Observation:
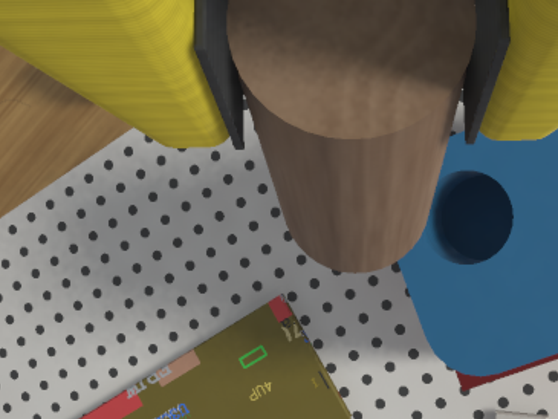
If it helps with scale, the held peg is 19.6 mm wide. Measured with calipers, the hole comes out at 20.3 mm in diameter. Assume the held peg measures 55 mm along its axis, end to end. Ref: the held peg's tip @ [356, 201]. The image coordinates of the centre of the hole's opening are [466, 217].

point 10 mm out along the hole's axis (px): [457, 217]
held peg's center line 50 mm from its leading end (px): [352, 46]
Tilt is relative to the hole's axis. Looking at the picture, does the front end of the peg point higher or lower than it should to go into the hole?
lower
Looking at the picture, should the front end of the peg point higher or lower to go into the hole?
higher
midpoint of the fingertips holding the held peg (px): [353, 95]
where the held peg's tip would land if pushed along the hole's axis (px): [465, 209]
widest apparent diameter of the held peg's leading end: 147 px
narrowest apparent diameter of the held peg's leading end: 142 px
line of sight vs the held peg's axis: 15°
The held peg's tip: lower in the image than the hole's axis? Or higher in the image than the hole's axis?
higher
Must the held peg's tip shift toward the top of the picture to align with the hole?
no
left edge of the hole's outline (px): [420, 217]
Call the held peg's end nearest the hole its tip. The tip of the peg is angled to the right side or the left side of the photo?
It is angled to the left side.
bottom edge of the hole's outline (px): [465, 264]
